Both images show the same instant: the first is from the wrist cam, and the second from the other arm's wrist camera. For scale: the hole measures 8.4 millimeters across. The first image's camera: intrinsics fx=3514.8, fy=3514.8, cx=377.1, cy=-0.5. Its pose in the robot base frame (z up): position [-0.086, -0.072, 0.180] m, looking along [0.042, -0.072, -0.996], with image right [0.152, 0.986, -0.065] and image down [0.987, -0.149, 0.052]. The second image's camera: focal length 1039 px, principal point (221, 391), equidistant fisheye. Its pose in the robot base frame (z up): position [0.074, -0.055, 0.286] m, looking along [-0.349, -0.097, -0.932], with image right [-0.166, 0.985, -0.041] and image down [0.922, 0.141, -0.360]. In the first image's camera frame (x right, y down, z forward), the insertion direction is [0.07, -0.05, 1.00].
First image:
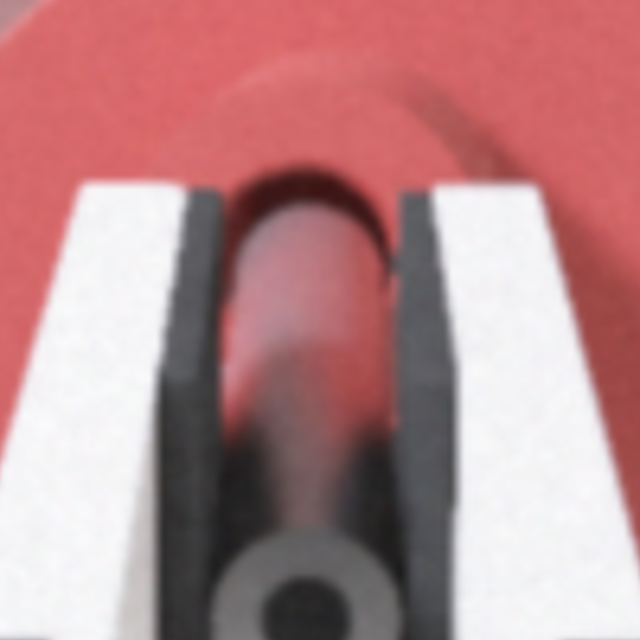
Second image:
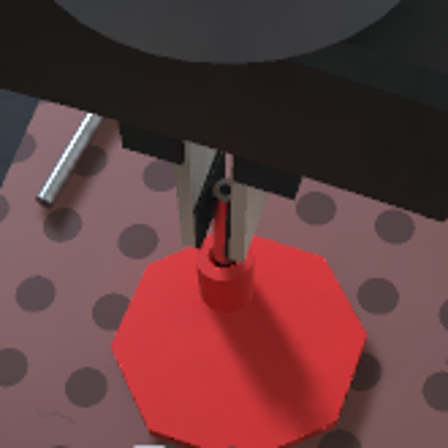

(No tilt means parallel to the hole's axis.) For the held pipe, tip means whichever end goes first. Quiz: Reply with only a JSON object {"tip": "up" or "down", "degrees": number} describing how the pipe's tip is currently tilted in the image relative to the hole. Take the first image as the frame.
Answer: {"tip": "up", "degrees": 7}

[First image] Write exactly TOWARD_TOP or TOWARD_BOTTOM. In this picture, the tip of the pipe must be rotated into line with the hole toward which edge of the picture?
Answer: TOWARD_BOTTOM

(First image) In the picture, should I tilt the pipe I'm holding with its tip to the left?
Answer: No

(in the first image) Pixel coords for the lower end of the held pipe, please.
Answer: (309, 277)

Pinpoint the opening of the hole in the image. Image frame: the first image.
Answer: (302, 260)

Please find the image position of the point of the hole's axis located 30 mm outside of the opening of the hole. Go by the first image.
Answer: (234, 360)

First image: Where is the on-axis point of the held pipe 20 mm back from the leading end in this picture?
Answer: (307, 402)

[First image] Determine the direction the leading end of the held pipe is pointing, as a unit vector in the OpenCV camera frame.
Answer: [-0.02, -0.17, 0.98]

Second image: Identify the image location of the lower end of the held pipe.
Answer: (225, 253)

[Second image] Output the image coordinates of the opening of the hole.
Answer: (224, 255)

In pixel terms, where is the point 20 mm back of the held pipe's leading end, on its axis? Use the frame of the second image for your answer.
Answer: (225, 227)

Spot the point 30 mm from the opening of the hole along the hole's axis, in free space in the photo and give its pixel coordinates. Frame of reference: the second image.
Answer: (219, 202)

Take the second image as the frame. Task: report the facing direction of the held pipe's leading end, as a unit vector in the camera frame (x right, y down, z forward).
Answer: [0.00, 0.23, 0.97]

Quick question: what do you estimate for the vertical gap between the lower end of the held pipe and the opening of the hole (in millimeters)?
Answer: 2.4

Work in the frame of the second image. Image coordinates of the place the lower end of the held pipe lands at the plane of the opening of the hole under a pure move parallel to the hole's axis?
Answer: (225, 257)

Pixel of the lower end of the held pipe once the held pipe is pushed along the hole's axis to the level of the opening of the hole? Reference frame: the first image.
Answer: (313, 270)

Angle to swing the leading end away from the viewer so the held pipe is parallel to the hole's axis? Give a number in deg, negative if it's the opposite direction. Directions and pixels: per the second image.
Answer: -8

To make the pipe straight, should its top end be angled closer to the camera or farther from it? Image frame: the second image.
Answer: It should be angled farther from the camera.
